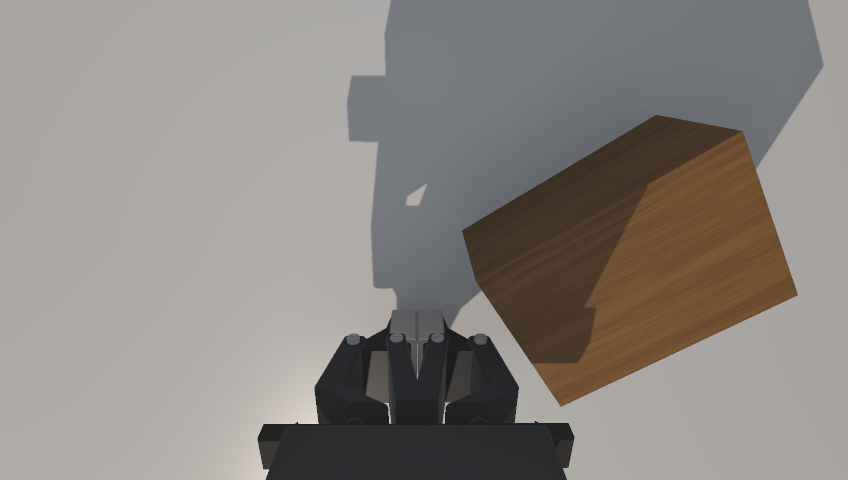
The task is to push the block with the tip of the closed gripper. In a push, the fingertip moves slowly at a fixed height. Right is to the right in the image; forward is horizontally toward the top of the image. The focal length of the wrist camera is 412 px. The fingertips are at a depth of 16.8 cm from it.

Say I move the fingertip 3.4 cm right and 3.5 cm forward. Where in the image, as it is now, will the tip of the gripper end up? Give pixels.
(507, 257)

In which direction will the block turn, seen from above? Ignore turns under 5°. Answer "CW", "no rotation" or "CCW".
CW
